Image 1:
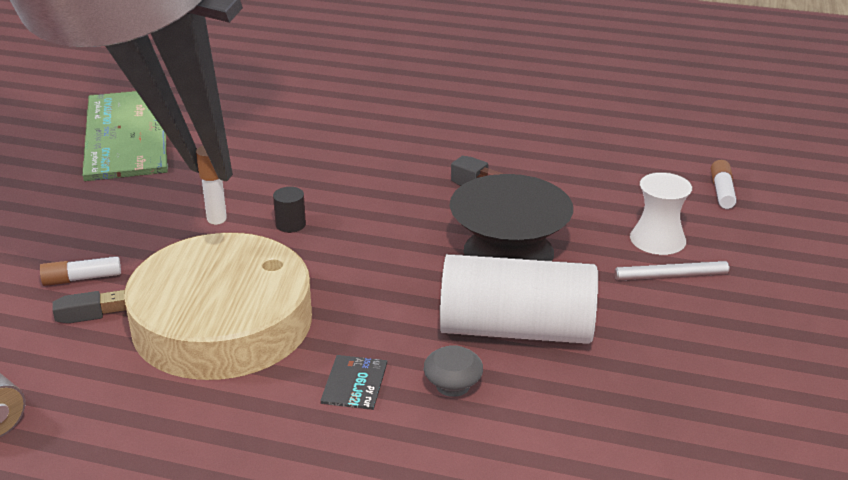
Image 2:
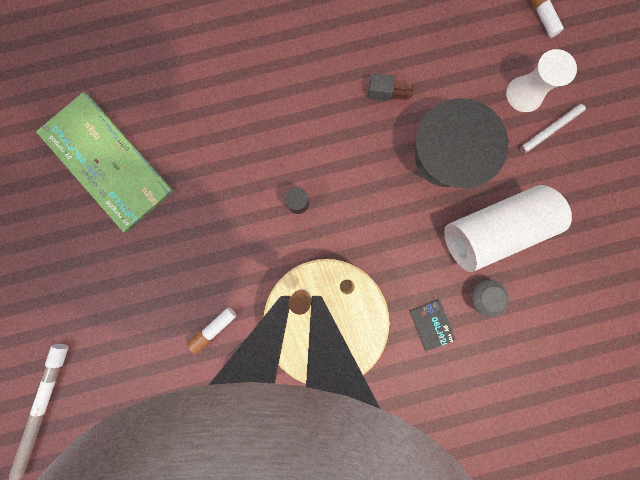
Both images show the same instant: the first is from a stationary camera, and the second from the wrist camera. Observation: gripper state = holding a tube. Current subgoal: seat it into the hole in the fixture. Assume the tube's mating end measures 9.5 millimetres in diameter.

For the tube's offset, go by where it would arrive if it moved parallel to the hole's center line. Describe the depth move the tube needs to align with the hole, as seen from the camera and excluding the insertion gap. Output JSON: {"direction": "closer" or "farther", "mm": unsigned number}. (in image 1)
{"direction": "closer", "mm": 16.2}

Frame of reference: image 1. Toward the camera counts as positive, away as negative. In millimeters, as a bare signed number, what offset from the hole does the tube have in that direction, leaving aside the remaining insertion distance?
-16.2

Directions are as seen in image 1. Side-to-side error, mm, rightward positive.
-24.2 mm

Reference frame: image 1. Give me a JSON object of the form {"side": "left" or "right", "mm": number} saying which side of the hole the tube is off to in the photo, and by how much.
{"side": "left", "mm": 24.2}

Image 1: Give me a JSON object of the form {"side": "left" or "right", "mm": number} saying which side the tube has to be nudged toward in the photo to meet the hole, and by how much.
{"side": "right", "mm": 24.2}
